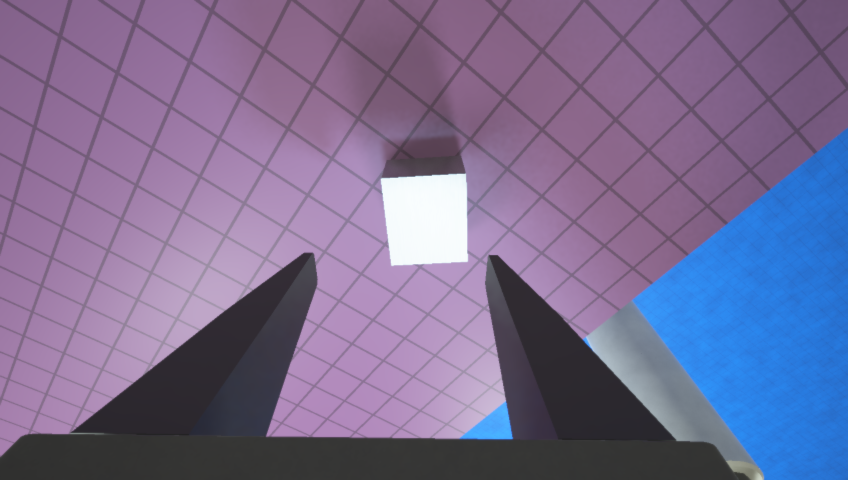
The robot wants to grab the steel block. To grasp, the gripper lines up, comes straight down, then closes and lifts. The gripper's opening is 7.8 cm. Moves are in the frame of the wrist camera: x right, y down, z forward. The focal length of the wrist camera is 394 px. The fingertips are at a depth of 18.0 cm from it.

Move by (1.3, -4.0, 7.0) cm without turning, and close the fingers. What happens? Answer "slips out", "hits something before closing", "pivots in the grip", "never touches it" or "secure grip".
secure grip

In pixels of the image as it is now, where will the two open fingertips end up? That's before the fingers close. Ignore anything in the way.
(367, 197) and (489, 198)
